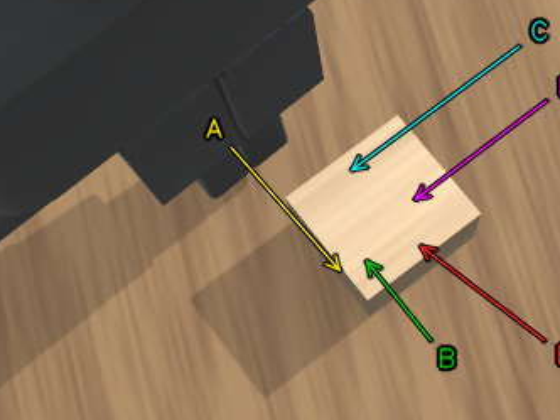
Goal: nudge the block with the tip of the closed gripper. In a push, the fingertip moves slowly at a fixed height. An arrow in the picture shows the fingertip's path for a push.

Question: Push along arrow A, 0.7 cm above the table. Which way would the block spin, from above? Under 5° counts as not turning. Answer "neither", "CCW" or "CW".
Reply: CCW
